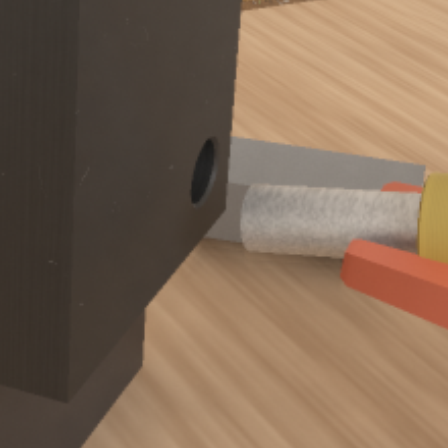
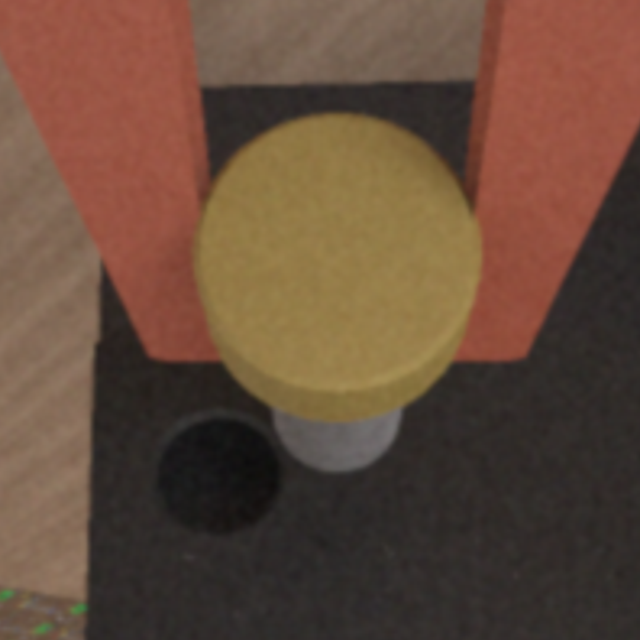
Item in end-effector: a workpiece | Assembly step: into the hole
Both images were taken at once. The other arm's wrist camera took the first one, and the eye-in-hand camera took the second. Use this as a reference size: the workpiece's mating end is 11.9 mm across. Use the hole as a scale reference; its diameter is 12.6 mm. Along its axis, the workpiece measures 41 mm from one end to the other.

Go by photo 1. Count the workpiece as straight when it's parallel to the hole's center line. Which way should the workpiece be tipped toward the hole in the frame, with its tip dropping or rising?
rising

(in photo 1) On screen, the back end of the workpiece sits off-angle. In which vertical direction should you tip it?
Down

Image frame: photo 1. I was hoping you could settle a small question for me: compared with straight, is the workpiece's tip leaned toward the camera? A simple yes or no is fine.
No

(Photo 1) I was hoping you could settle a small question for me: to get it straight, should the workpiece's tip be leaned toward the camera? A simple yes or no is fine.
Yes

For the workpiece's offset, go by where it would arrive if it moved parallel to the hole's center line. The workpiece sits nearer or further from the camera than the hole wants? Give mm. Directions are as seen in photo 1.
Nearer, 10.5 mm.
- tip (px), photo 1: (252, 217)
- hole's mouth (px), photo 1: (205, 172)
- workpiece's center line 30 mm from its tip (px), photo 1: (416, 227)
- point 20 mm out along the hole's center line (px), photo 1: (305, 195)
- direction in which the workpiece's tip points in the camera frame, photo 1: [-0.97, -0.02, 0.26]
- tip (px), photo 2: (336, 409)
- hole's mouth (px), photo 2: (218, 470)
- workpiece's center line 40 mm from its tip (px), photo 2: (337, 254)
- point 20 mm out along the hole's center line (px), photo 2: (201, 383)
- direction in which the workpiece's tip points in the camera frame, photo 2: [0.00, 0.15, 0.99]
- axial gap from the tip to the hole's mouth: 14.0 mm
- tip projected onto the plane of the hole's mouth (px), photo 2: (336, 468)
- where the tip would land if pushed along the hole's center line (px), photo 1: (179, 200)
